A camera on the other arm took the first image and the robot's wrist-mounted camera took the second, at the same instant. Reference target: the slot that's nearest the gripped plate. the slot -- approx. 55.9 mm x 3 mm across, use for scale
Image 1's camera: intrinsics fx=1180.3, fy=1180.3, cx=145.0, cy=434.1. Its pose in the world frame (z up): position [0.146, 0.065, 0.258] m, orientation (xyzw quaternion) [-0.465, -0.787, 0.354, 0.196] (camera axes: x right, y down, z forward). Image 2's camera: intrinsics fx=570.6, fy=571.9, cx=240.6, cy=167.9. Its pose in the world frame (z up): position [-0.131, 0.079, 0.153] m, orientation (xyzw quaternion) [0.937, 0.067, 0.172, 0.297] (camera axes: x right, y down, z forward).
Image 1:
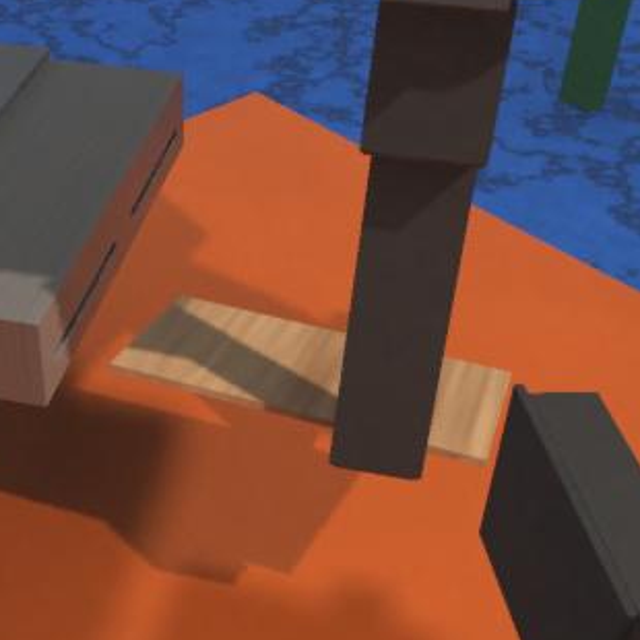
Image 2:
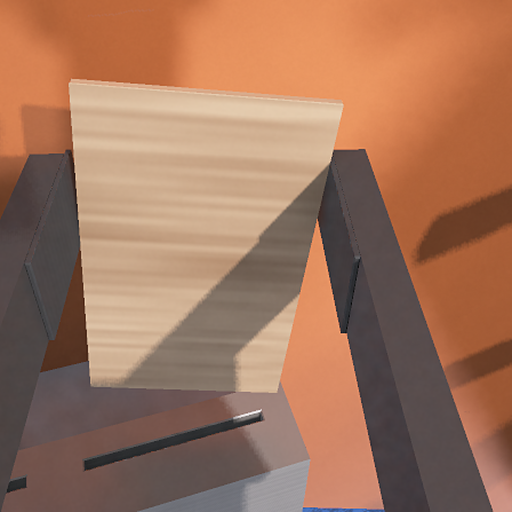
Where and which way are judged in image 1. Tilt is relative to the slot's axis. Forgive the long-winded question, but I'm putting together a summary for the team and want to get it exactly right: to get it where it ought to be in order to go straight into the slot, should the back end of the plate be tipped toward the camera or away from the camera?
Away
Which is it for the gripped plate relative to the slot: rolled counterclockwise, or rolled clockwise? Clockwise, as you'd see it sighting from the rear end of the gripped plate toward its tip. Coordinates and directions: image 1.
Clockwise
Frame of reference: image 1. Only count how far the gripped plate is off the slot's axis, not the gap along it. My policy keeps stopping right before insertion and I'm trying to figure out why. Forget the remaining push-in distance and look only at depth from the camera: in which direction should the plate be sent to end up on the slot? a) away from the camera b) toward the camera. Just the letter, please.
a
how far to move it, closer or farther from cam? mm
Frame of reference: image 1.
farther, 1 mm
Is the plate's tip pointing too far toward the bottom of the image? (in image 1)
No
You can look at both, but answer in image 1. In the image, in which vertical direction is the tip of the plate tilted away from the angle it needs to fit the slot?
Up
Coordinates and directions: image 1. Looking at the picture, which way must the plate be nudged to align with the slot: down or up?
Up
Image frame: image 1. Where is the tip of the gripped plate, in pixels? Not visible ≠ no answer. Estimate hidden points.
(146, 330)
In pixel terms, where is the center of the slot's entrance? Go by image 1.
(87, 296)
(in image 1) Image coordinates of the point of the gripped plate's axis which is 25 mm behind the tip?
(230, 350)
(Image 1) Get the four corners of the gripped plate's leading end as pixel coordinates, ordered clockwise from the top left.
(108, 363), (179, 295), (179, 301), (108, 370)
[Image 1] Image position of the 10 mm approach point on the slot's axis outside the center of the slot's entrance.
(121, 301)
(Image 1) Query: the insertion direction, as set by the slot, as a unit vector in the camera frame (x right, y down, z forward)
[-0.96, -0.17, 0.22]
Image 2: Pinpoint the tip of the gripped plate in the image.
(185, 387)
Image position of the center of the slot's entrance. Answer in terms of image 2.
(176, 439)
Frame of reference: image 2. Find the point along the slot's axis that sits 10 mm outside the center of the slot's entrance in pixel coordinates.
(174, 422)
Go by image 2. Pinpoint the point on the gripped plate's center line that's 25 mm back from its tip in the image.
(189, 331)
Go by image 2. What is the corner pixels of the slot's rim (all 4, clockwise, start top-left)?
(83, 460), (260, 411), (263, 419), (84, 470)
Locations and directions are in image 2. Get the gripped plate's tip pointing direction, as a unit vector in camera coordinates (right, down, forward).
[-0.10, 0.82, 0.56]
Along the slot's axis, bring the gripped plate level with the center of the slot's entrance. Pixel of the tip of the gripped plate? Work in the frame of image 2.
(188, 420)
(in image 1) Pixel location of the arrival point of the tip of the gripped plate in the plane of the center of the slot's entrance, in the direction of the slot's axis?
(83, 320)
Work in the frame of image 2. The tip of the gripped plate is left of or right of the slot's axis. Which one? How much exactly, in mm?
4 mm right
